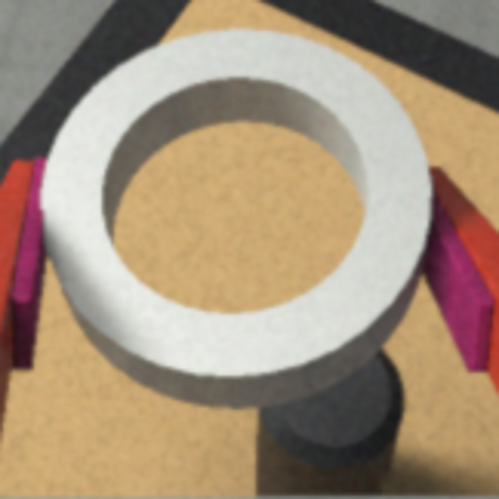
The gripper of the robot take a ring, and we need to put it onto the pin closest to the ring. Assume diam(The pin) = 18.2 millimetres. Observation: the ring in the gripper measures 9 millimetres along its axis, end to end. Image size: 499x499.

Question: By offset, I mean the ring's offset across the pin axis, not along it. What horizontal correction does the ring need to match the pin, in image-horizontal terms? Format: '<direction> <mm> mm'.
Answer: right 11.4 mm
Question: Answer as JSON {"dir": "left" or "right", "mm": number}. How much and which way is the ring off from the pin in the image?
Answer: {"dir": "left", "mm": 11.4}
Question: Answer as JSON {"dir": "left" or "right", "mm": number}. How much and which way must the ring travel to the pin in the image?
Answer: {"dir": "right", "mm": 11.4}
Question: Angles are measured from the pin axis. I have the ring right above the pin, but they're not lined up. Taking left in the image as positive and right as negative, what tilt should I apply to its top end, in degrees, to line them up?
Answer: -4°
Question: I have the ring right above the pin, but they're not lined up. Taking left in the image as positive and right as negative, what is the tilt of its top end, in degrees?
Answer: 4°
